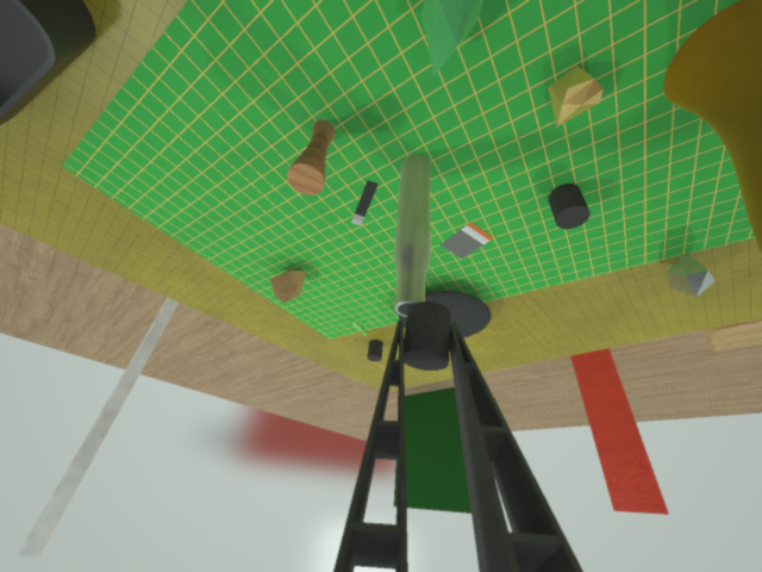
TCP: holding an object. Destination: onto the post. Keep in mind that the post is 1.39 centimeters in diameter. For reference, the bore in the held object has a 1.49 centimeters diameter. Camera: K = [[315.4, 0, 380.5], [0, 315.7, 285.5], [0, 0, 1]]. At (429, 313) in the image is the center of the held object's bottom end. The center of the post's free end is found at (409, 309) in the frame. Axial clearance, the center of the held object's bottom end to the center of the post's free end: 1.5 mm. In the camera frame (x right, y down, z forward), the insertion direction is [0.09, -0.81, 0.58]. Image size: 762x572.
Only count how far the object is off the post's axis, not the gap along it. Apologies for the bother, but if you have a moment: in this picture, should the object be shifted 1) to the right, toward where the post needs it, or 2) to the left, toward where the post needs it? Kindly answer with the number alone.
2
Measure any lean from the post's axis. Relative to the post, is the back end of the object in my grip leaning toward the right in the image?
No
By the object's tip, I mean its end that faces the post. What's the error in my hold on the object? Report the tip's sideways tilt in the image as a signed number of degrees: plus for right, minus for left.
4°
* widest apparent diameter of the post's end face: 30 px
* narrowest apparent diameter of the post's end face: 16 px
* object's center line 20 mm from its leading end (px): (425, 353)
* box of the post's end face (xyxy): [395, 301, 424, 317]
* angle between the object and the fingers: 20°
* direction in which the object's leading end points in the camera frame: [0.16, -0.80, 0.58]
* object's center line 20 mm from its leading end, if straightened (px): (429, 354)
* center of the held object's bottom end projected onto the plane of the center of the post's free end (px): (429, 310)
